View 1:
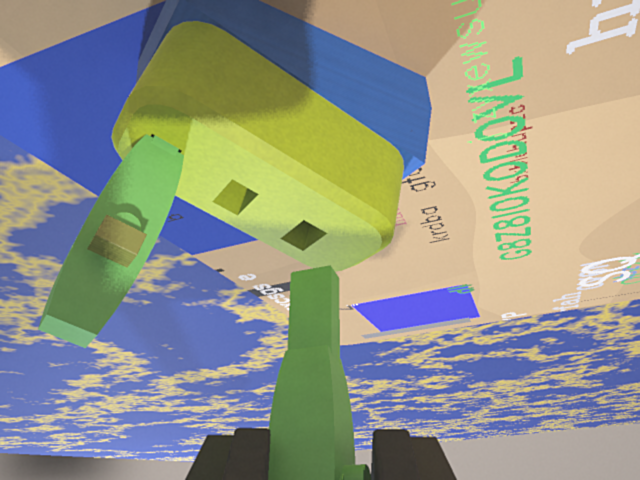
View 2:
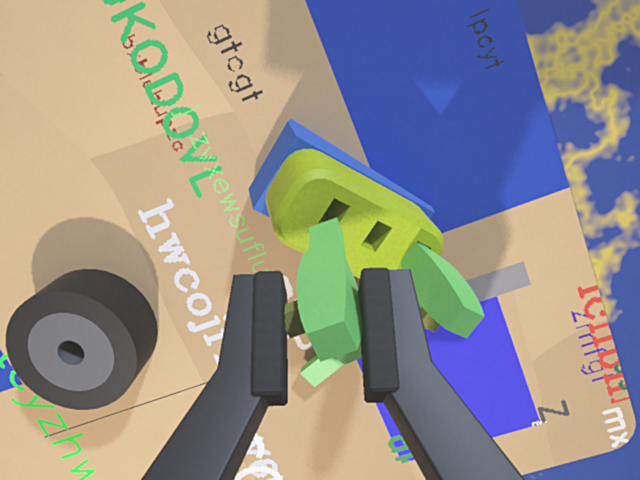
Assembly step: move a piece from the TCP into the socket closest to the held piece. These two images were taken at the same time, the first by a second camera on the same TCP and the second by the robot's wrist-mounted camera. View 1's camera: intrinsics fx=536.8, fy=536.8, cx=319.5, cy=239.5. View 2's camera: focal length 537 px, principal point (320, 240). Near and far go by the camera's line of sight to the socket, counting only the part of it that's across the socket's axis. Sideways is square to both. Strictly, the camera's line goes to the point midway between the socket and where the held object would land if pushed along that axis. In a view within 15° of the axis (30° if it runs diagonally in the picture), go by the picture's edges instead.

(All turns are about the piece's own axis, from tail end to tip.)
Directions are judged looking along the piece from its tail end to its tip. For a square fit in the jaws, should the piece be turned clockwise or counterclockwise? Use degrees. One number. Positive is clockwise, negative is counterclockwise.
20
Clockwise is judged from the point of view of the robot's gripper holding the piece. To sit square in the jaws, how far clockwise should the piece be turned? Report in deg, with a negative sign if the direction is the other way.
20
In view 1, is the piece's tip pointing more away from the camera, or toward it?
away
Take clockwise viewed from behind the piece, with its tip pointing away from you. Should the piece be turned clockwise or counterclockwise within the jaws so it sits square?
clockwise
